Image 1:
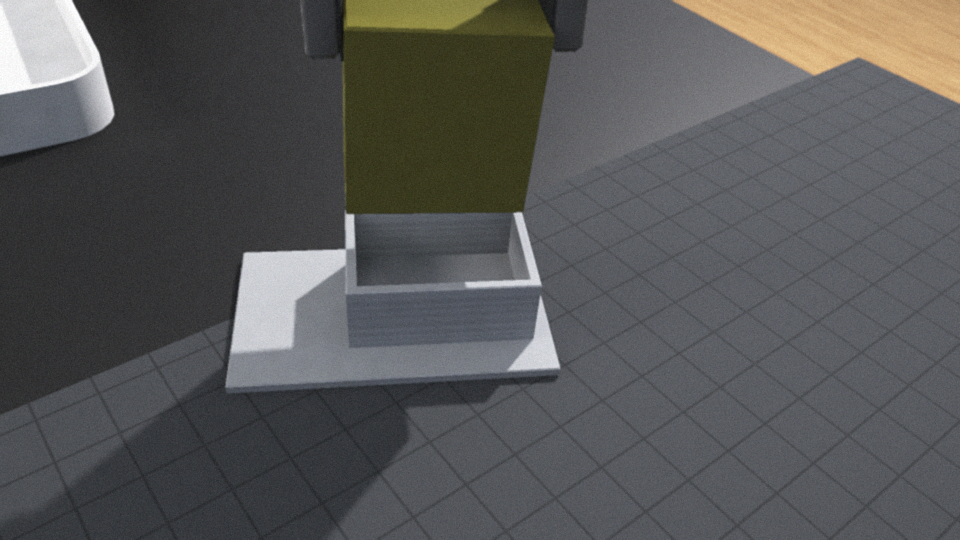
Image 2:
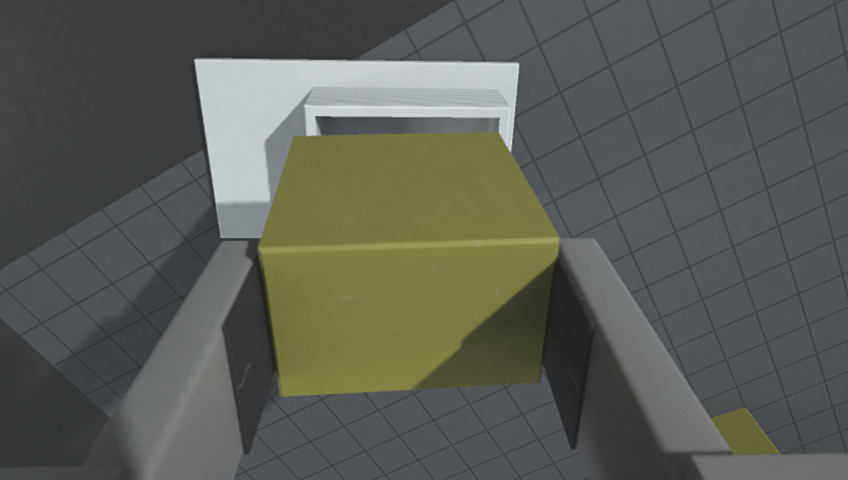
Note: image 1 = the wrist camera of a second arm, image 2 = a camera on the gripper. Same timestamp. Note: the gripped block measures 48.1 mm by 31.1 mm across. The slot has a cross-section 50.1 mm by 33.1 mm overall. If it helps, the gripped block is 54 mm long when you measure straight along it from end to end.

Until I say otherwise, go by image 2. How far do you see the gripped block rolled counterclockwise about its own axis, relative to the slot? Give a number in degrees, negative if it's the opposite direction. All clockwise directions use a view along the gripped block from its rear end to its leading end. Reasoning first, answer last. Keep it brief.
Across its leading end, its midline runs from (302, 195) to (491, 190)
Matched to the slot, that would run from (302, 194) to (491, 191)
So it's rolled about 1° counterclockwise
Answer: 1
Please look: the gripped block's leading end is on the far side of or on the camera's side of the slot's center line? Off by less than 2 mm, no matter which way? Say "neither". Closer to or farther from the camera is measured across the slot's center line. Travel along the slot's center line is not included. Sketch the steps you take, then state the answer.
Image 2: leading end at (398, 193), slot at (407, 174)
Image 1: leading end at (430, 180), slot at (439, 245)
Let g be the gap along the axis, d the offset away from image 2's camera, and s the offset to the right in image 2
s ≈ -2.7 mm
In image 2 it looks 4.5 mm out along the axis: 0.36 g + 0.93 d + 0.02 s = 4.5
In image 1 it looks 18.5 mm out along the axis: 0.77 g - 0.63 d + 0.1 s = 18.5
Solving: g = 21.6 mm, d = -3.4 mm
Answer: Camera's side
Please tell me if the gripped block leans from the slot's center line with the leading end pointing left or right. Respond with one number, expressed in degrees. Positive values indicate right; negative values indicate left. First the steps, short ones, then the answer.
Leading end at (398, 193)
50 mm back along its center line: (410, 311)
If it were straight, that would be at (400, 304)
The difference has a component of 9.8 px right
At about 5.71 px/mm, that's 9.8 / 5.71 = 1.7 mm
Its rear end leans asin(1.7 / 50) = 2° that way, so its leading end points left
Answer: -2
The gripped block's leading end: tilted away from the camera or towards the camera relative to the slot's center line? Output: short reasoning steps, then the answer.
Leading end at (398, 193)
50 mm back along its center line: (410, 311)
If it were straight, that would be at (400, 304)
The difference has a component of 7.8 px away from the camera
At about 4.78 px/mm, that's 7.8 / 4.78 = 1.6 mm
Its rear end leans asin(1.6 / 50) = 2° that way, so its leading end points towards the camera
Answer: Towards
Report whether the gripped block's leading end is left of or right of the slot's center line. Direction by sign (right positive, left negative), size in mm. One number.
-2.7
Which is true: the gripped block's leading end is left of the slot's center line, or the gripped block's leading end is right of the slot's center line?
Left
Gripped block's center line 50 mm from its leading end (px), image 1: (443, 14)
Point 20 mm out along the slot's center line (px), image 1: (441, 191)
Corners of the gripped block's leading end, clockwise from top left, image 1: (345, 149), (502, 150), (520, 212), (348, 214)
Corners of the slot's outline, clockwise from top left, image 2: (314, 116), (499, 117), (491, 226), (321, 226)
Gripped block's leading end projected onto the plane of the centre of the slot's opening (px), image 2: (397, 163)
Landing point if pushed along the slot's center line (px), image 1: (428, 239)
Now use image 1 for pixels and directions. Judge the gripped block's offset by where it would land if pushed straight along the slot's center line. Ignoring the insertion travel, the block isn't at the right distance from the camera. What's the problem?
It's too far from the camera.
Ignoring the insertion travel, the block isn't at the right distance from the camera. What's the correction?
Bring it closer to the camera.
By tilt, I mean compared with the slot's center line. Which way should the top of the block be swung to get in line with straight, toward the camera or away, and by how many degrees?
Away from the camera, 2°
